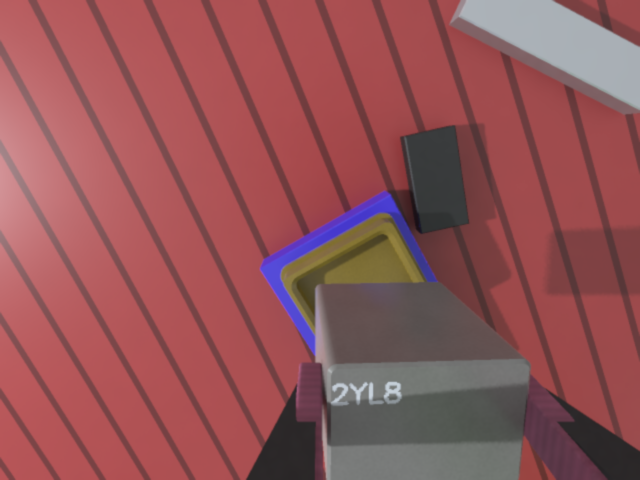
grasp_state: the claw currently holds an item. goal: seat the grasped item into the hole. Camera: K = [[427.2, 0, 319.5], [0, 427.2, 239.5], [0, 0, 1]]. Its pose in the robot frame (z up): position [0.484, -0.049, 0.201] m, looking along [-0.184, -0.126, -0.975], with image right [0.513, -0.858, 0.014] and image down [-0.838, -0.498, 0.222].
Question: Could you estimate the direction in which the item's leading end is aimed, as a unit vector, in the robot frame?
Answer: [-0.04, 0.02, -1.00]

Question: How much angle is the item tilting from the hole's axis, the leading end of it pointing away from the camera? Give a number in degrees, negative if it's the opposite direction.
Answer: 1

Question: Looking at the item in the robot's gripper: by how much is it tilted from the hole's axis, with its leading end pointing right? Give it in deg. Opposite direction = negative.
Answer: -3

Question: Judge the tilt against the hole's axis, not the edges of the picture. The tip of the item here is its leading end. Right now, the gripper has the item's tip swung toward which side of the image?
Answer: Left

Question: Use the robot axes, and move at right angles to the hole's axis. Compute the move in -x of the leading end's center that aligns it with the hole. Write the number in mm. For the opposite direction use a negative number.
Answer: 3.0

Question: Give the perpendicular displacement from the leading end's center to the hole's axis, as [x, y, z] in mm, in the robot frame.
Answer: [-3.0, 1.5, 0.0]

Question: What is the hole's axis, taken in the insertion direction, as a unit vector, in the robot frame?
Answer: [0.00, 0.00, -1.00]

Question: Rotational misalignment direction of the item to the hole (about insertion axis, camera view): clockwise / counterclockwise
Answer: clockwise

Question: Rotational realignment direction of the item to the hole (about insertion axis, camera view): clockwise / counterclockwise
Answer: counterclockwise

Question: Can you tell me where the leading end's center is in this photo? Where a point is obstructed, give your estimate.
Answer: [378, 324]

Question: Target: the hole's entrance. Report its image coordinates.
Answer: [357, 290]

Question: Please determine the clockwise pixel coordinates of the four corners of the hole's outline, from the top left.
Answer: [293, 284], [386, 232], [421, 296], [330, 344]

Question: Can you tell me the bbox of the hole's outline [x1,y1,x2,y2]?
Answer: [293, 232, 421, 344]

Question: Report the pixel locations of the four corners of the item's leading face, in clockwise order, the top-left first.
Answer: [317, 285], [440, 283], [435, 362], [317, 365]

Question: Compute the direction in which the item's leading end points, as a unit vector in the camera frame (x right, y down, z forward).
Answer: [-0.06, -0.20, 0.98]

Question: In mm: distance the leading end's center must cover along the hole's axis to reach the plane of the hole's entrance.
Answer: 39.2 mm

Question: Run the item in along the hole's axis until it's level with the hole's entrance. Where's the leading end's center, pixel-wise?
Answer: [364, 286]

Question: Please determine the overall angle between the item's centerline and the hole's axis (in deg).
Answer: 3°
